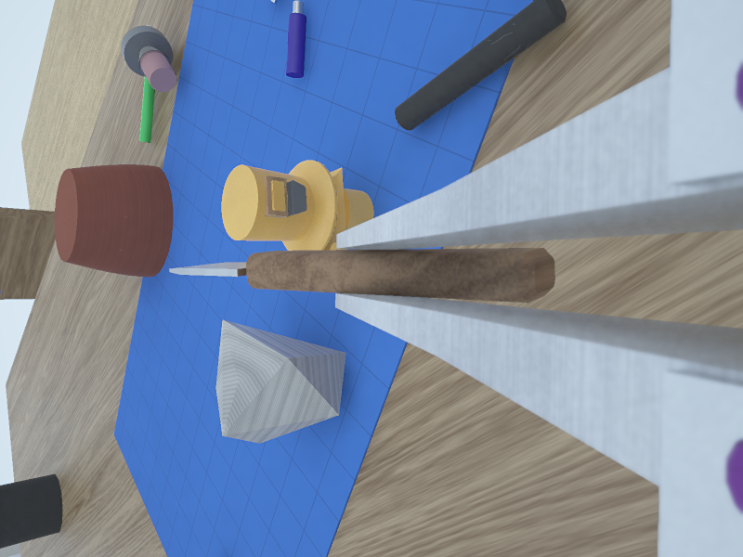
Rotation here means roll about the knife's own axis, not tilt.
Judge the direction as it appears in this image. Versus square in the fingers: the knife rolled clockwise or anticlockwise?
Anticlockwise
